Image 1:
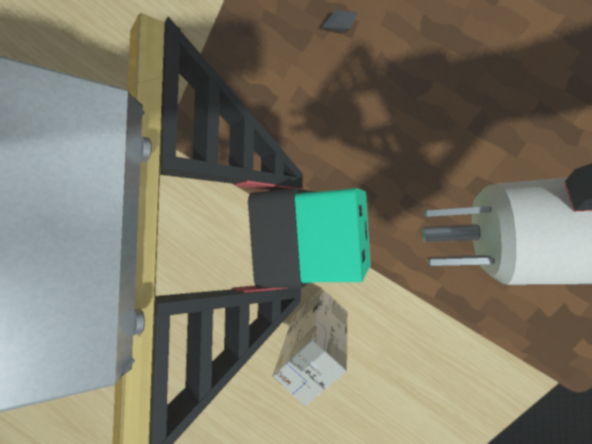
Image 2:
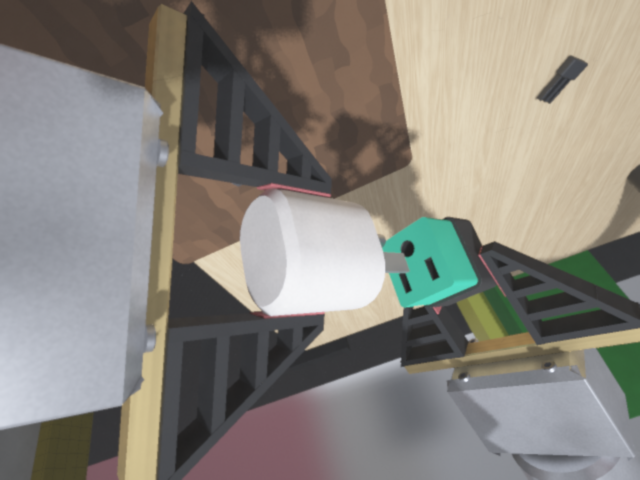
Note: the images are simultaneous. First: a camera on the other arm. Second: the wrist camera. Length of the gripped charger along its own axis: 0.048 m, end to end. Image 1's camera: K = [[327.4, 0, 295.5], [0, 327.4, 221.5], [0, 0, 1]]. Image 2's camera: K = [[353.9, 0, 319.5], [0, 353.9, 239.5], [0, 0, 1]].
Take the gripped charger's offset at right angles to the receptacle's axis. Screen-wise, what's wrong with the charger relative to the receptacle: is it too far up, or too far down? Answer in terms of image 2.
It's too far up on the screen.
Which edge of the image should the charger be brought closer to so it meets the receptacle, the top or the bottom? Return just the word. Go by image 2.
bottom
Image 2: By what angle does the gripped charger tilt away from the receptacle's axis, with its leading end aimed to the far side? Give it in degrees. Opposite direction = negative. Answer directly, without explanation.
-1
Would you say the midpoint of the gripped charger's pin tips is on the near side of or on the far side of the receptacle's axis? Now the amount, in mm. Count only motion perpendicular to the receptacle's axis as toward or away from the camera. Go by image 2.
1 mm to the near side
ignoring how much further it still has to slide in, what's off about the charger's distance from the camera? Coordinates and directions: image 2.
it's too close
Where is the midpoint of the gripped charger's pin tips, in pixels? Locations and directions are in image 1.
(424, 236)
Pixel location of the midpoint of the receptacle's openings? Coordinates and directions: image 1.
(363, 231)
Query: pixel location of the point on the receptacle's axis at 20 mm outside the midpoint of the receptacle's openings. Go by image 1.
(437, 228)
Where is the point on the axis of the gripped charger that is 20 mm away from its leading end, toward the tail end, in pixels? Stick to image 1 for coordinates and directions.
(504, 232)
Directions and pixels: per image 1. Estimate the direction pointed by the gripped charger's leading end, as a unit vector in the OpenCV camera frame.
[-0.96, 0.06, 0.28]
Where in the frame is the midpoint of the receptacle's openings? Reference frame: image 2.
(413, 262)
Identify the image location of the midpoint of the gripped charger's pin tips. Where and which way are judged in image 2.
(386, 256)
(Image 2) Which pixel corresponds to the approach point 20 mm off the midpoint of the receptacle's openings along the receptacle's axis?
(376, 262)
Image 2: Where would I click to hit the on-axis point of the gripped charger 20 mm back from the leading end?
(343, 254)
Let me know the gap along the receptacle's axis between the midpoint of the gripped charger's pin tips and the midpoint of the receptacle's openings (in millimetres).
17
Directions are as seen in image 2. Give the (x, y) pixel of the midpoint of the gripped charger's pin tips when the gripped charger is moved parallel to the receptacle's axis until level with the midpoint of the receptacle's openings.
(416, 257)
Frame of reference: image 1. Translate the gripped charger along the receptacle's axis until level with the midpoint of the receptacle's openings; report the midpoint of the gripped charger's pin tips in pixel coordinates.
(364, 238)
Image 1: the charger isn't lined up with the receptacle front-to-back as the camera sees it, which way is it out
back, away from the camera
